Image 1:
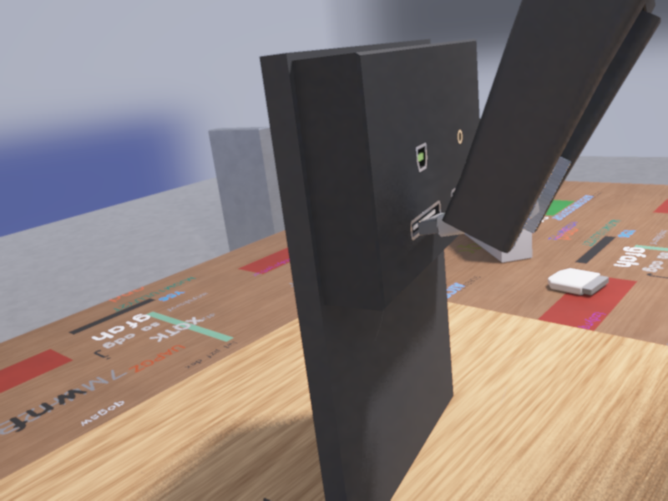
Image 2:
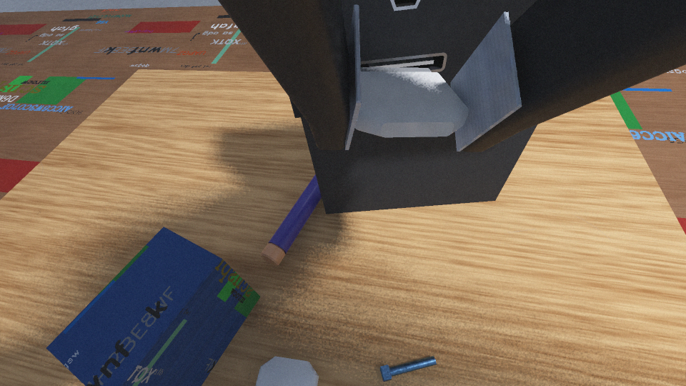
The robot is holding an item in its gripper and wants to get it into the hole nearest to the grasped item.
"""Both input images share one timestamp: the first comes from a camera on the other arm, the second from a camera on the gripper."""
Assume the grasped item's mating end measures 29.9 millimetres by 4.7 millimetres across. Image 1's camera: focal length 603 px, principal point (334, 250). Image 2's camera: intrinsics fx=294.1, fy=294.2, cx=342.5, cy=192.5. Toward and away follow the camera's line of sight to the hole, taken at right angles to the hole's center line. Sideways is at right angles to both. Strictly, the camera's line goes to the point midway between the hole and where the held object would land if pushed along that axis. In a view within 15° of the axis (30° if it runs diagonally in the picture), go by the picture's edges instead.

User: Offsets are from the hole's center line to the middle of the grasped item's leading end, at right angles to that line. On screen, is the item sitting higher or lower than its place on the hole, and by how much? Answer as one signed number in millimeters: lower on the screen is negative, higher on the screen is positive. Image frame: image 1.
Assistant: -1.7 mm
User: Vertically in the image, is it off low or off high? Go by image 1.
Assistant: Low
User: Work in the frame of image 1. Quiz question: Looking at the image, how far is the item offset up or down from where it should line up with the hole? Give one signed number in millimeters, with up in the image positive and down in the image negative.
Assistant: -1.7 mm
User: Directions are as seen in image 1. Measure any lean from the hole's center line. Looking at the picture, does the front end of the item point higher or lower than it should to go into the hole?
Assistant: lower
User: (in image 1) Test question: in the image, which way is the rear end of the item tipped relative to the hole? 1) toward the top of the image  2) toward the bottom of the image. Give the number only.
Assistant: 1
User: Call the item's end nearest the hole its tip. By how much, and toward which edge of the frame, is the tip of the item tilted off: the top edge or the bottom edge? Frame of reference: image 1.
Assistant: 10° toward the bottom edge
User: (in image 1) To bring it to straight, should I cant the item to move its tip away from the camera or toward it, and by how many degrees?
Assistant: Tip away from the camera, 2°
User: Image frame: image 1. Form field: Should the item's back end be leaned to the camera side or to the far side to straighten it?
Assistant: The back end should be leaned 2° to the camera side.
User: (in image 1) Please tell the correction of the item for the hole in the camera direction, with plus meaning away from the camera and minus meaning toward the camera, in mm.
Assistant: +5.2 mm
